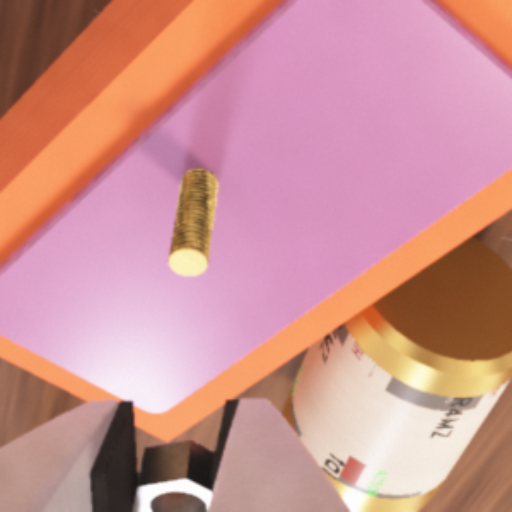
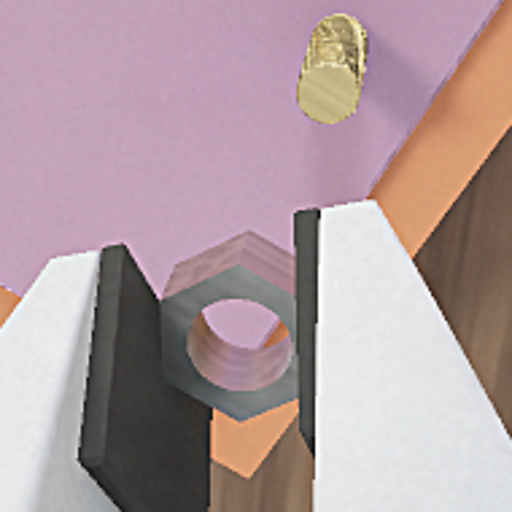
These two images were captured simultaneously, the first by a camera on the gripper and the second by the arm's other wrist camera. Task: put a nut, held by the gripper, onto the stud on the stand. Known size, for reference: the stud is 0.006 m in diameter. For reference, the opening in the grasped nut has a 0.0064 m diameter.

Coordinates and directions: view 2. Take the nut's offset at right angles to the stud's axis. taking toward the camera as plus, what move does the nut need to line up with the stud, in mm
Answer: +3.8 mm
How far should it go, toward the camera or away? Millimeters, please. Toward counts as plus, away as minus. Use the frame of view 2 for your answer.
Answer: +3.8 mm
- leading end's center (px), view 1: (183, 464)
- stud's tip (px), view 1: (188, 263)
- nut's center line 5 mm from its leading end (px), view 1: (178, 506)
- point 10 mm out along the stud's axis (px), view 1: (180, 317)
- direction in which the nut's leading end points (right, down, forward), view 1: [0.01, -0.60, 0.80]
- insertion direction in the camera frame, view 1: [0.01, -0.60, 0.80]
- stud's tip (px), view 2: (328, 94)
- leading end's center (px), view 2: (250, 305)
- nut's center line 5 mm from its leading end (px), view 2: (239, 345)
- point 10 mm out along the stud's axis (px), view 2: (319, 132)
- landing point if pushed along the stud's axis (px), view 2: (298, 128)
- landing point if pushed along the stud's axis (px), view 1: (209, 250)
